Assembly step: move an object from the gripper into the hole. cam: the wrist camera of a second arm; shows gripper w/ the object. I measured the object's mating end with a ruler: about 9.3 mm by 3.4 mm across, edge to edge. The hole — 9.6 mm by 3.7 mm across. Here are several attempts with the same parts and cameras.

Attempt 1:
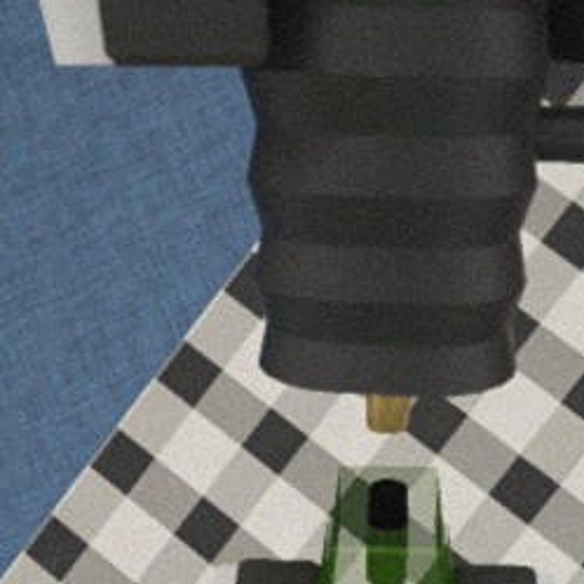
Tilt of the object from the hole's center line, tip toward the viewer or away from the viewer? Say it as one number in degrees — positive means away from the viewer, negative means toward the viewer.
0

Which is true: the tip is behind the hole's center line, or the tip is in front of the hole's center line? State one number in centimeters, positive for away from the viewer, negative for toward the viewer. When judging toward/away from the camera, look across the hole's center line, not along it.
-0.16

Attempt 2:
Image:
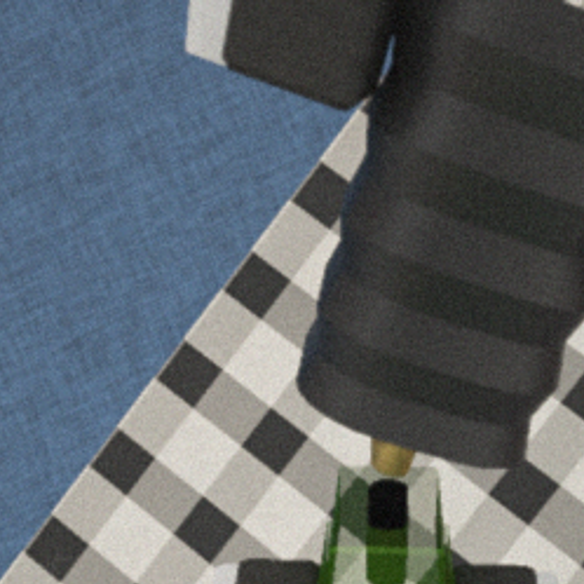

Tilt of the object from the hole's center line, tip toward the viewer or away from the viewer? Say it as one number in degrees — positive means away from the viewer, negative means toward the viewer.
0

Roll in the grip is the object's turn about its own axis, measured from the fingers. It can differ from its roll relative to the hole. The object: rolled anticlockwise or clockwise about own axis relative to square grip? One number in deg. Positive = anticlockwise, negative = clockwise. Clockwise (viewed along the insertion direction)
+4

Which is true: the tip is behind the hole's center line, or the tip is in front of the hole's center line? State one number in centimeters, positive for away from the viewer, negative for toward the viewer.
0.00

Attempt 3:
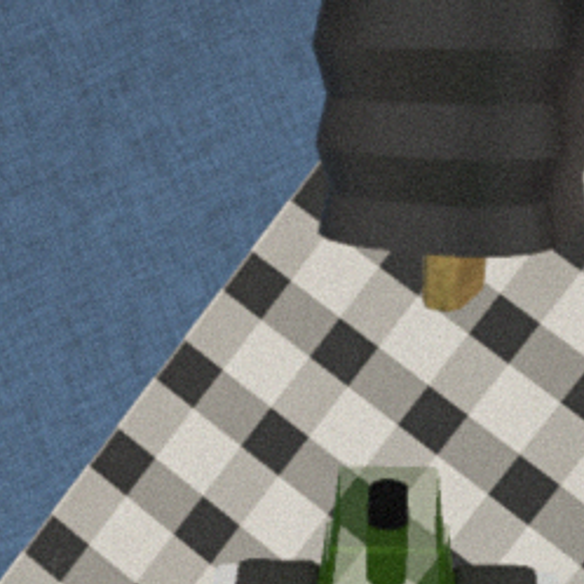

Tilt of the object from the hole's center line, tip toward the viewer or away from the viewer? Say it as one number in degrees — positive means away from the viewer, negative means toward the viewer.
0

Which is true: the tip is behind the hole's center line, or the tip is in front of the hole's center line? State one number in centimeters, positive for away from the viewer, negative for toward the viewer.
+0.65

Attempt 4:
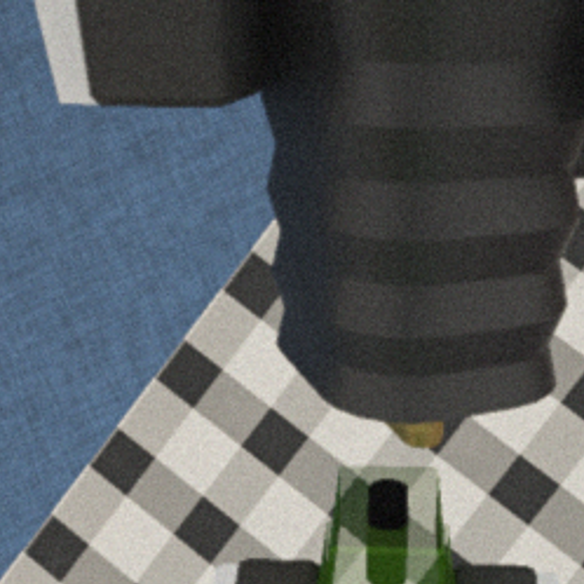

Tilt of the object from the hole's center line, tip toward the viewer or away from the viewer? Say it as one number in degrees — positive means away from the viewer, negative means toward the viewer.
+2

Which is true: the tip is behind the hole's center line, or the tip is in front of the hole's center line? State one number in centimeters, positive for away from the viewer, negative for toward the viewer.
+0.07

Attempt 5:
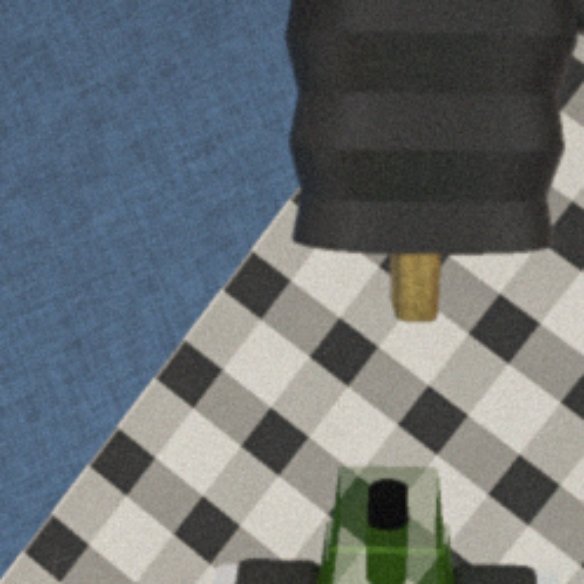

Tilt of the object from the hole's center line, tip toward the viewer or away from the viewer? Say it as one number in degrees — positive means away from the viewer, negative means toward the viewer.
-4

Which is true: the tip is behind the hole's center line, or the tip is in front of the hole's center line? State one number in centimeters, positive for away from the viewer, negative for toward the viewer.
+0.23

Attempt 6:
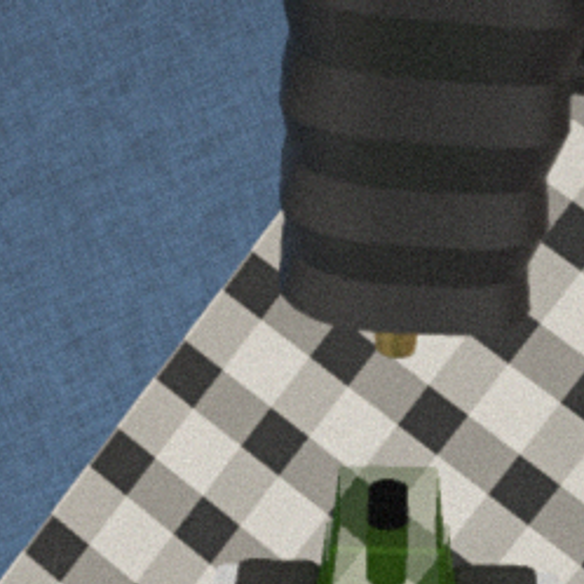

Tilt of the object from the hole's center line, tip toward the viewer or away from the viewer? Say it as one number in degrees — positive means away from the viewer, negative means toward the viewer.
+10

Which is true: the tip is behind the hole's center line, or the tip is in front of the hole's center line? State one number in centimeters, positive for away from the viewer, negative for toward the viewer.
+0.36

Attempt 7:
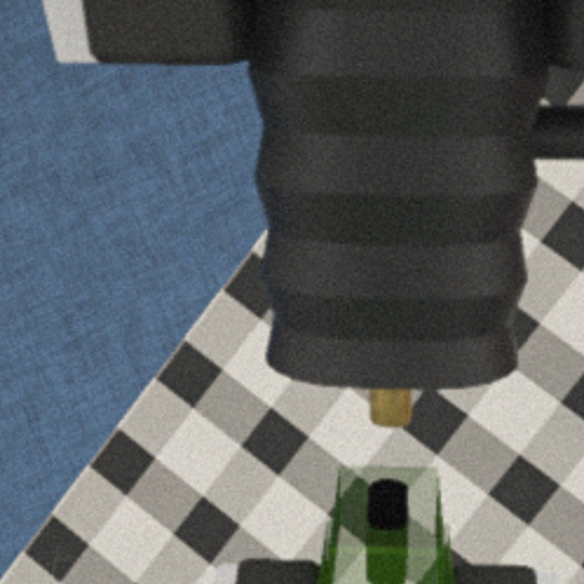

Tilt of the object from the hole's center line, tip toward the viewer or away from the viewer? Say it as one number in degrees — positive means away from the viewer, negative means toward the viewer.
0

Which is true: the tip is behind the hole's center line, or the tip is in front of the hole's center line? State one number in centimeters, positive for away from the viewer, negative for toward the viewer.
0.00

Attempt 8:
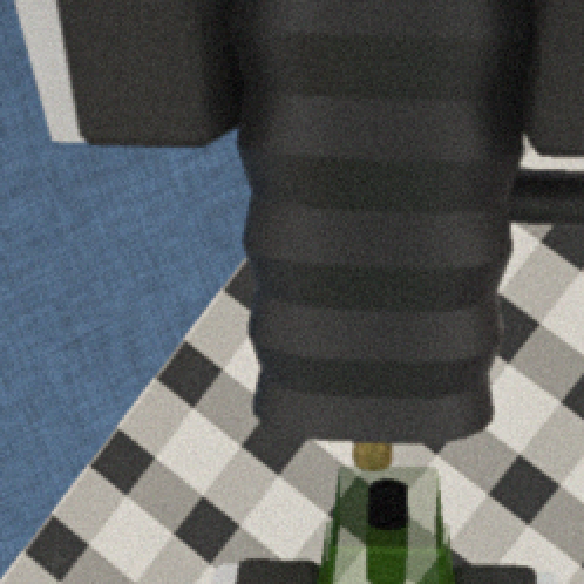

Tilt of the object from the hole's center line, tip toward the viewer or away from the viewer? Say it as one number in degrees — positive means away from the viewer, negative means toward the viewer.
+1

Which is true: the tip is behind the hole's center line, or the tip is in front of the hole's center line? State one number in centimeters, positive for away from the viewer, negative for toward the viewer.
+0.04
